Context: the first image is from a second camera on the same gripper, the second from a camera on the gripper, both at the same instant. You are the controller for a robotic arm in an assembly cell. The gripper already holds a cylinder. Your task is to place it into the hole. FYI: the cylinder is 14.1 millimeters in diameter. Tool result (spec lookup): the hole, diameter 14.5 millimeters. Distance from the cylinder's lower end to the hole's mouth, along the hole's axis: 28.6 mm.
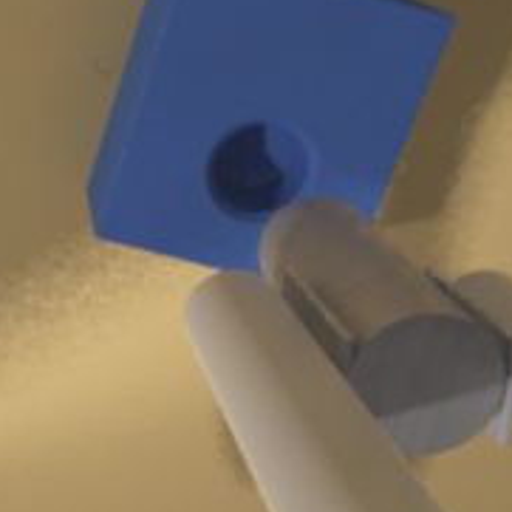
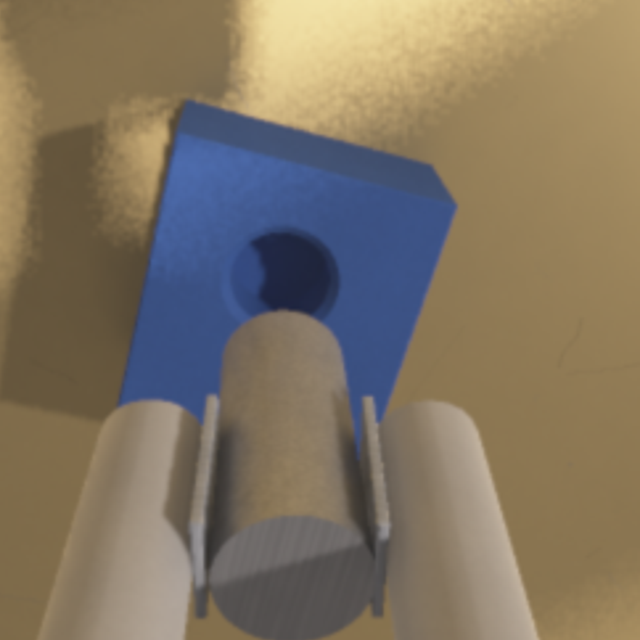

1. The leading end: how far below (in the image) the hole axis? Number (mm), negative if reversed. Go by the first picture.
0.9
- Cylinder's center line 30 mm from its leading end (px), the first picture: (399, 353)
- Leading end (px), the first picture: (315, 250)
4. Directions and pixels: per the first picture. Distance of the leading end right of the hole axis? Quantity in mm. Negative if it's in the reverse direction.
0.4
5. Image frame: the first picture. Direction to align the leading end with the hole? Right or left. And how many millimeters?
Left, 0.4 mm
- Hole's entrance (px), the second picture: (280, 283)
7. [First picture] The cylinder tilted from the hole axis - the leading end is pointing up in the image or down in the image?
Down
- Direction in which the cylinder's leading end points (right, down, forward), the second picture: [-0.05, -0.49, 0.87]
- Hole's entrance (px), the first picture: (262, 171)
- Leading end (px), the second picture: (282, 365)
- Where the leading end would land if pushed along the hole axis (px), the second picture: (277, 277)
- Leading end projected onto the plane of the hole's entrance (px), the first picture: (264, 176)
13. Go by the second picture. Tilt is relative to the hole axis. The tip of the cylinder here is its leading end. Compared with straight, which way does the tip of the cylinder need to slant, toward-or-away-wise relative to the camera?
Away from the camera
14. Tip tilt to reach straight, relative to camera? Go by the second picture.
4° away from the camera.
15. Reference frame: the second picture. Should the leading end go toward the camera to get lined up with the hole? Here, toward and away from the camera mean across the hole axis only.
No
